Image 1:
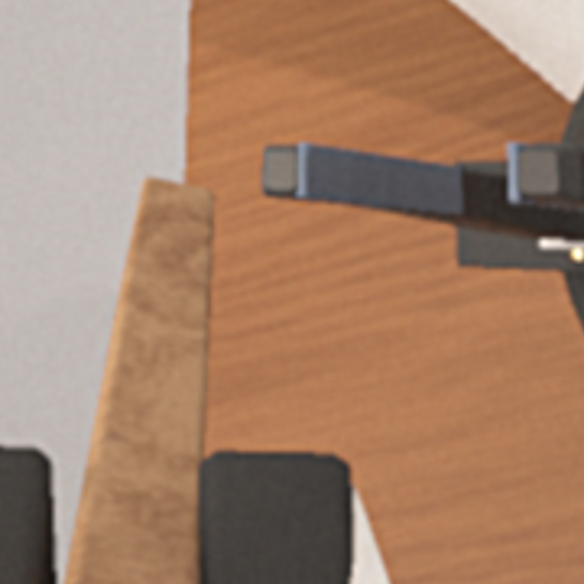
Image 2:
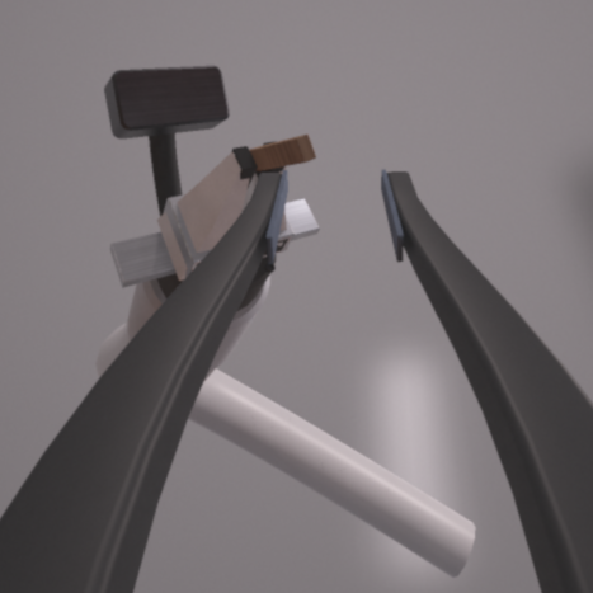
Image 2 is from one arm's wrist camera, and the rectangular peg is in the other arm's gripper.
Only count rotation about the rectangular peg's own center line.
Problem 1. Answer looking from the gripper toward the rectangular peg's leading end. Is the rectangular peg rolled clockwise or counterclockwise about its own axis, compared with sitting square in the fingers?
clockwise
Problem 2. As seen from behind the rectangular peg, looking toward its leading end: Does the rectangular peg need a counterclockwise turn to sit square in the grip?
yes
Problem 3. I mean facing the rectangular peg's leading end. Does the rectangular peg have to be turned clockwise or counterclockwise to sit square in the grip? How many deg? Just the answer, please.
11 degrees clockwise
